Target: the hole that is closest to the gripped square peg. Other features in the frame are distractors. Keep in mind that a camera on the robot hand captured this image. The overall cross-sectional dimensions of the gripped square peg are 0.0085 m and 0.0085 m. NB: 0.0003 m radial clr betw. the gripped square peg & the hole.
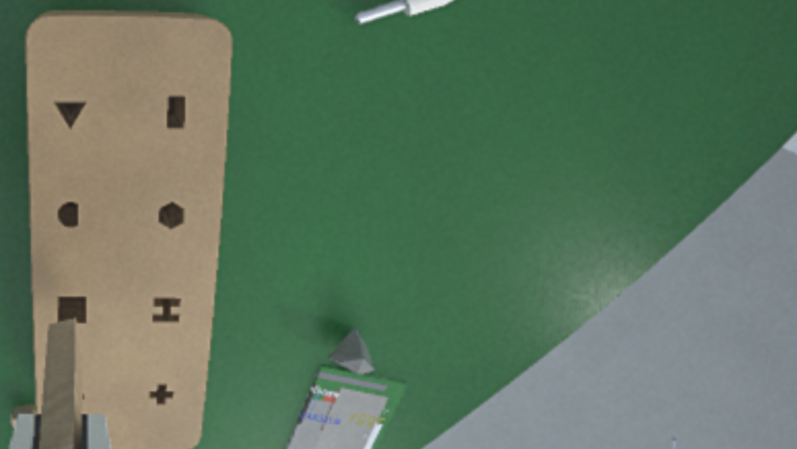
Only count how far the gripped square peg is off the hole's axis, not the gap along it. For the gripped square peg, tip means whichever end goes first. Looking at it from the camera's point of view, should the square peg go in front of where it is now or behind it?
front
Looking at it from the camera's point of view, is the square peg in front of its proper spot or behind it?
behind
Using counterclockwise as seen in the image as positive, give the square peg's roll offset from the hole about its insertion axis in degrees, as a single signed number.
14
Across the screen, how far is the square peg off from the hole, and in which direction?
1.6 mm to the left
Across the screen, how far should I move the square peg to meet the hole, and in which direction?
1.6 mm to the right
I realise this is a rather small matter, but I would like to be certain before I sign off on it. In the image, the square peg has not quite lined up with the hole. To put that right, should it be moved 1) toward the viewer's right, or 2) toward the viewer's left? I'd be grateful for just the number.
1
